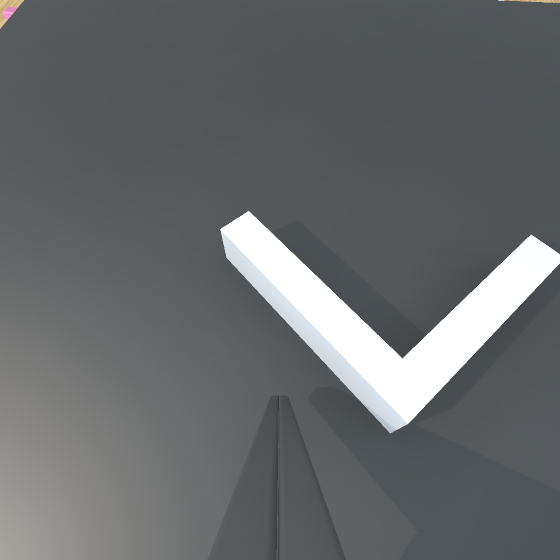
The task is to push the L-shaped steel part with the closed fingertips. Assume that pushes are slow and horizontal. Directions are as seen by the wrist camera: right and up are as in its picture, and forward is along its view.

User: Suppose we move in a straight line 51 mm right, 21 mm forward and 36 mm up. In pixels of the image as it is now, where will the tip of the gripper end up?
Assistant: (385, 311)

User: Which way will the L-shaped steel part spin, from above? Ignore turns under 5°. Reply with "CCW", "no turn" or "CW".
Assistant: no turn
